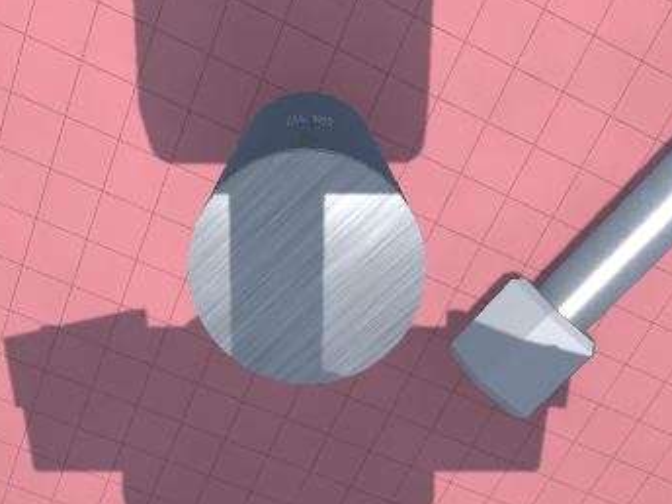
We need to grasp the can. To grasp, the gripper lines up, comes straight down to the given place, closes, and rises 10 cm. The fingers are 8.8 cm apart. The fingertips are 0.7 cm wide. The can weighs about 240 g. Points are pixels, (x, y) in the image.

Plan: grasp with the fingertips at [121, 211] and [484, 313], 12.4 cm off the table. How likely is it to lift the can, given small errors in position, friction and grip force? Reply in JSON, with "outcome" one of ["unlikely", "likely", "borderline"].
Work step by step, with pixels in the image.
Way in: clear.
The fingers overlap it by 1.0 cm from their tips.
Width at the pads: 5.2 cm
Once gripped, the pads press on it head-on.
Weight: about 240 g
Center of mass: [307, 209], 0.2 cm horizontally from the middle of where it's gripped
The pads can hold that.
Answer: {"outcome": "likely"}
